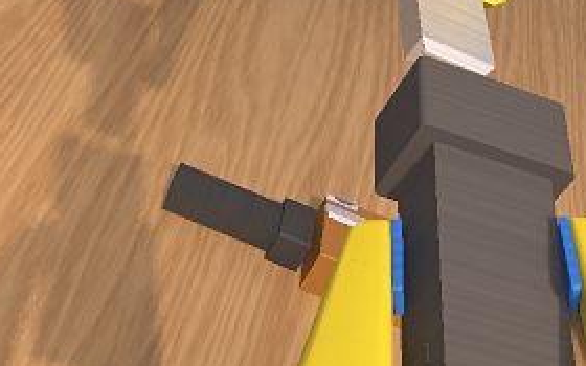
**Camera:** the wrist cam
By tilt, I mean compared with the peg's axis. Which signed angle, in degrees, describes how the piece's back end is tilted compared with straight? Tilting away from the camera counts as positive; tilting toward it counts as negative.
+3°

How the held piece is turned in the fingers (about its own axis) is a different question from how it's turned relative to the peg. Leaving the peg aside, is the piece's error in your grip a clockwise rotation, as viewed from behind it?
Yes

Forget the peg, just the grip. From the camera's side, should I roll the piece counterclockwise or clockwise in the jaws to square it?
counterclockwise

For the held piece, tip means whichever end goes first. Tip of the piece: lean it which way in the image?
Left

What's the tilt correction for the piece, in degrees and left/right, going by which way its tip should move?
3° left

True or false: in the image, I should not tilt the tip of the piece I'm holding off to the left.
False

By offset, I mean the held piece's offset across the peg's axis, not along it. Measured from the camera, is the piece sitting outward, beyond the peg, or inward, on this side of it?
Inward

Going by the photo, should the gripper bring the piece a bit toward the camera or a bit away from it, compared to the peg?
A bit away from the camera, 1.8 mm.

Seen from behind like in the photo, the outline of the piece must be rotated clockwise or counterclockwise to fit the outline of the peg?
clockwise

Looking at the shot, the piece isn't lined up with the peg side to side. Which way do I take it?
Left

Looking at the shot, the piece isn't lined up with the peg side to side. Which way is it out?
Right
